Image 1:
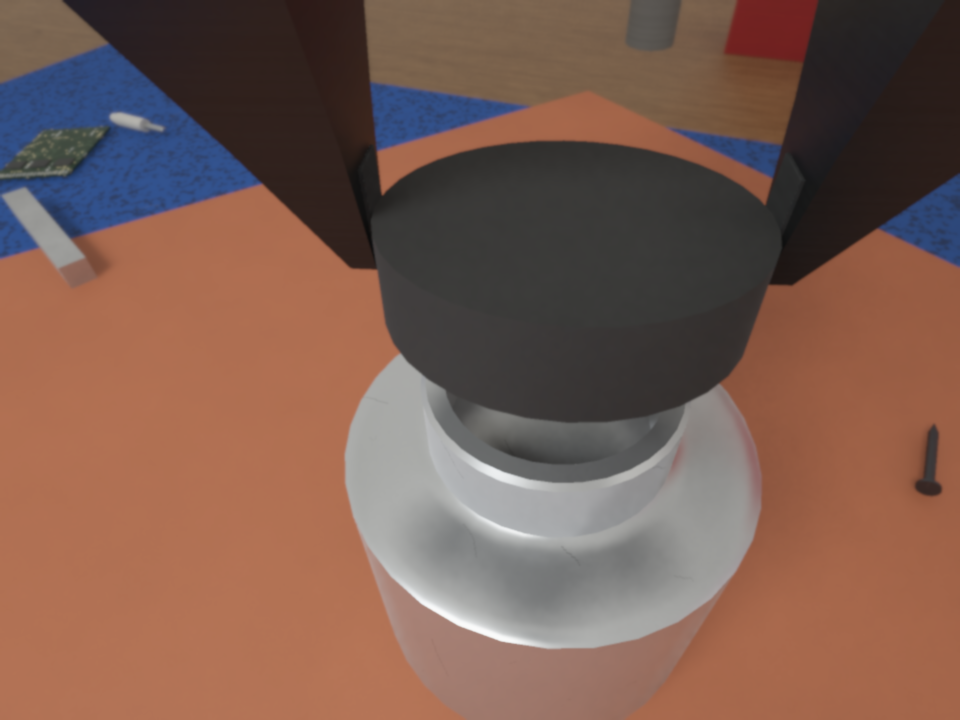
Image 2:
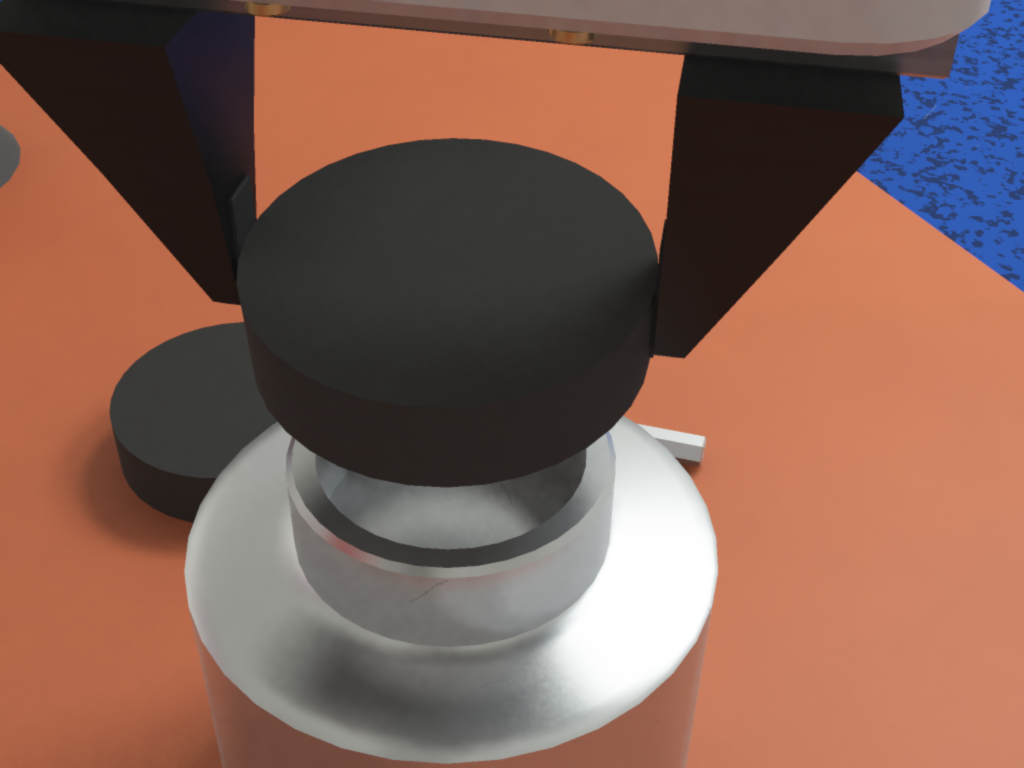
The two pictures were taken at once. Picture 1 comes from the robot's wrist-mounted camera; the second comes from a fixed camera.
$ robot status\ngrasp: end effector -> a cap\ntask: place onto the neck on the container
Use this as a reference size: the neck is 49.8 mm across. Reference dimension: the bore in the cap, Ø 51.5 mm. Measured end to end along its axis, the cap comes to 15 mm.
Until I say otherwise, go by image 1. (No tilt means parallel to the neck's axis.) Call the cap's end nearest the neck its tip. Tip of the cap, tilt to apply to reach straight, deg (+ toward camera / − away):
-5°
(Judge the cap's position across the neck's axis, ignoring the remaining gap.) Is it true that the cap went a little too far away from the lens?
No
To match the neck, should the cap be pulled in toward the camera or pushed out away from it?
Pushed out
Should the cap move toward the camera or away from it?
away
